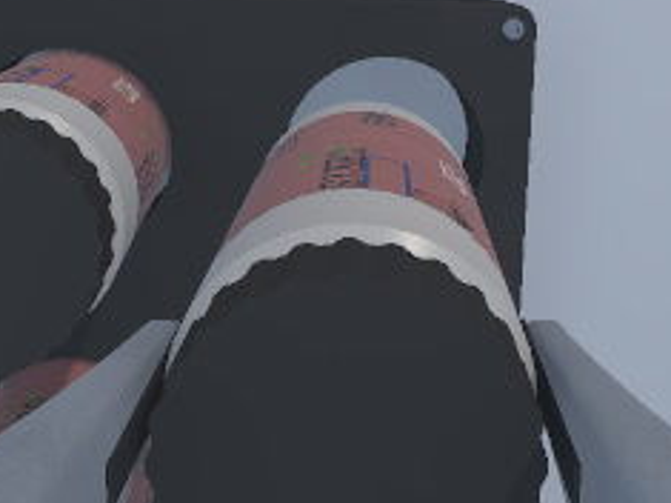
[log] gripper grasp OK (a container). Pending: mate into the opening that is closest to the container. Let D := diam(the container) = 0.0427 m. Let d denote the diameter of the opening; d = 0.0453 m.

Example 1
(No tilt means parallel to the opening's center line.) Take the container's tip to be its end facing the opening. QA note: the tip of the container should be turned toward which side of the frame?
Left
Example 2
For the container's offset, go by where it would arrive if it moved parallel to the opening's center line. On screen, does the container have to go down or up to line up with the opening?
Up
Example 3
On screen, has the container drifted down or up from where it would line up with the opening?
Down
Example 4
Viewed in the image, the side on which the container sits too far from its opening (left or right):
Left
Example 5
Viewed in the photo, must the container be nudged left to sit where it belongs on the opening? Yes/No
No
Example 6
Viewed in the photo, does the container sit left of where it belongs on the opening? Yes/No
Yes
